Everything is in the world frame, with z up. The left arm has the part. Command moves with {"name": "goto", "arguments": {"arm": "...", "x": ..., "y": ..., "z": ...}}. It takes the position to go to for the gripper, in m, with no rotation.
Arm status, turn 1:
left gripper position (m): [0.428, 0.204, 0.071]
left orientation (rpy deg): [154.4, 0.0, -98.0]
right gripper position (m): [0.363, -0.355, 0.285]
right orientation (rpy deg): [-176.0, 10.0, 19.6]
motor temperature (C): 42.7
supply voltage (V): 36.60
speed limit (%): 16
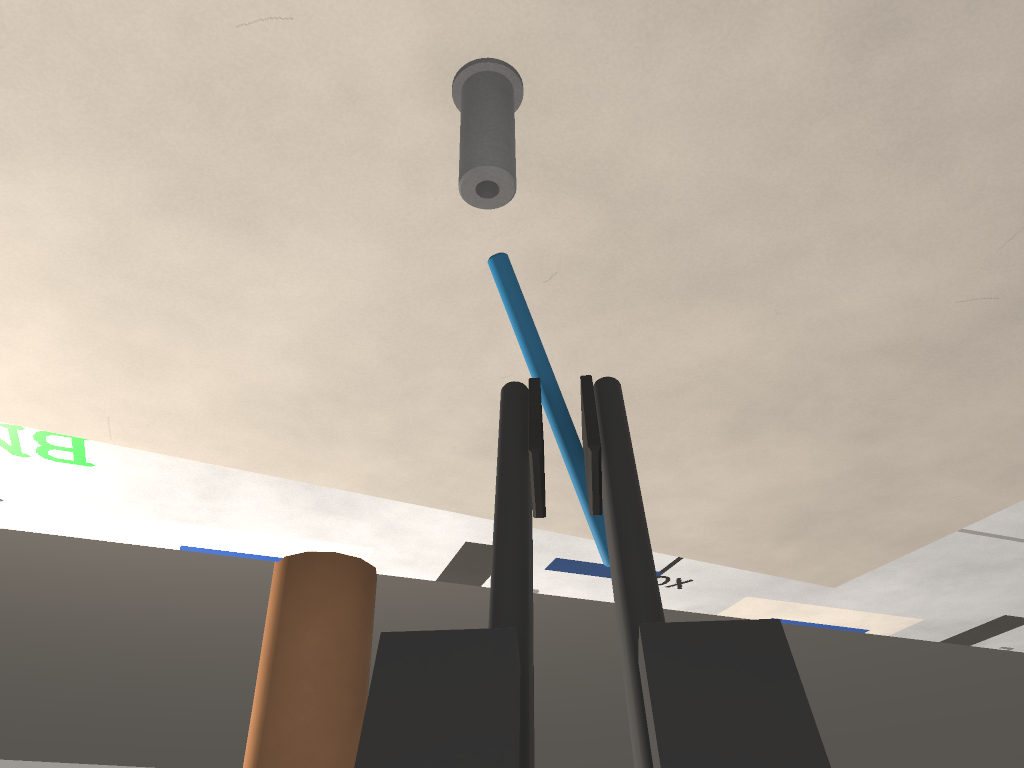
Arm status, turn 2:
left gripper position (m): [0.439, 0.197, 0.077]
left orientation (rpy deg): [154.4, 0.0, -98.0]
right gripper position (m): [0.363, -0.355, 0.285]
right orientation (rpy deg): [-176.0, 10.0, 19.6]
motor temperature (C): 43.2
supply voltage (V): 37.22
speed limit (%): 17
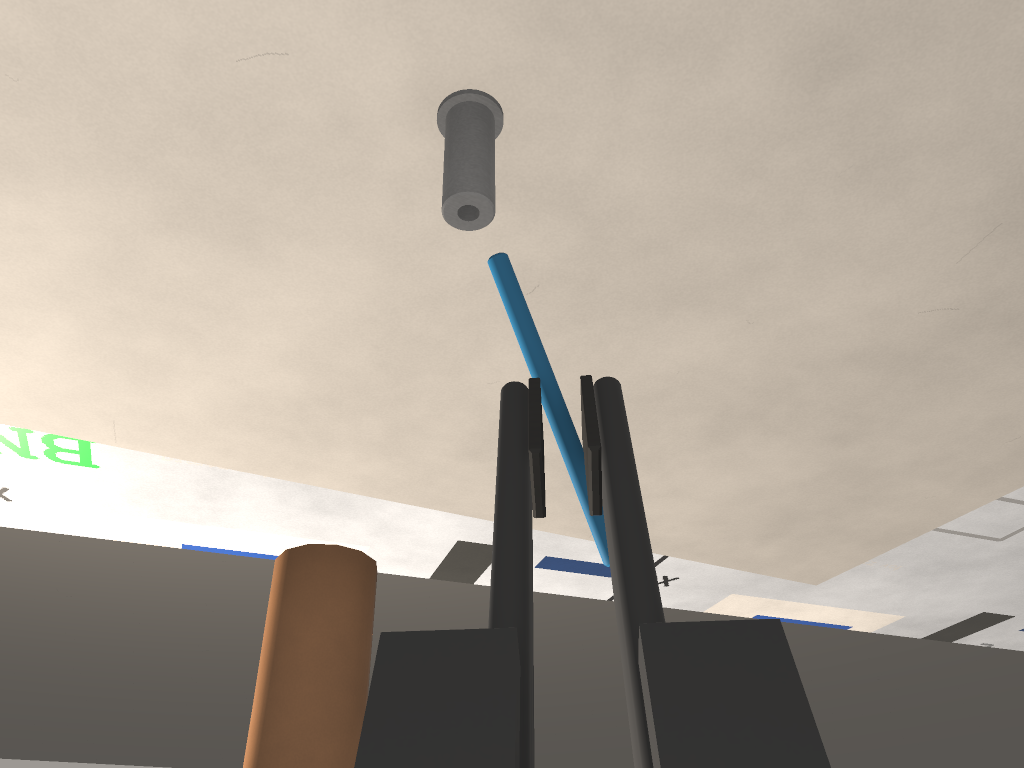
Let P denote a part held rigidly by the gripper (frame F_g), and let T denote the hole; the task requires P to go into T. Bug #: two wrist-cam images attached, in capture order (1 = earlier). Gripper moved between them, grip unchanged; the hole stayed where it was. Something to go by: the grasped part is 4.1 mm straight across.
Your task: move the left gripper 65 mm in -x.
{"name": "goto", "arguments": {"arm": "left", "x": 0.374, "y": 0.197, "z": 0.077}}

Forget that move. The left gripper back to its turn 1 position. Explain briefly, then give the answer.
Now at [0.439, 0.197, 0.077]
Move by [-0.011, 0.007, -0.006]
x: 0.439 - 0.011 = 0.428
y: 0.197 + 0.007 = 0.204
z: 0.077 - 0.006 = 0.071
So: {"name": "goto", "arguments": {"arm": "left", "x": 0.428, "y": 0.204, "z": 0.071}}
